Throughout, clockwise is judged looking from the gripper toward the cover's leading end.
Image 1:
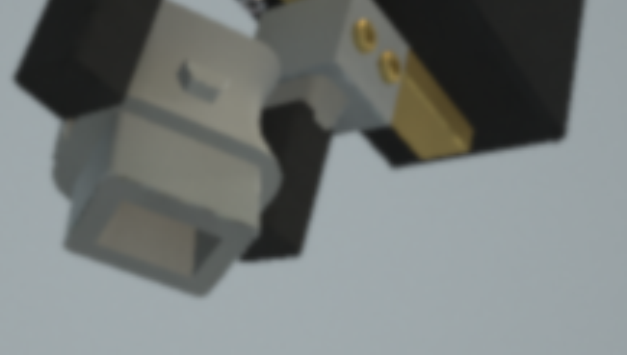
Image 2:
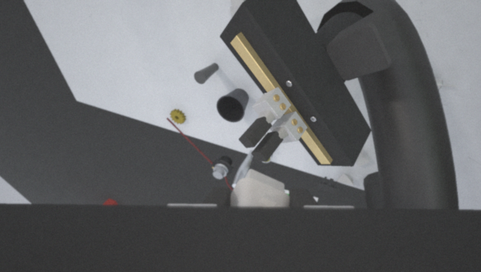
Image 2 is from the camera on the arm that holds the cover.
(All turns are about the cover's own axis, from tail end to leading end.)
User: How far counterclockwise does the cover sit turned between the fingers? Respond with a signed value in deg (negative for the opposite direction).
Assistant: -25
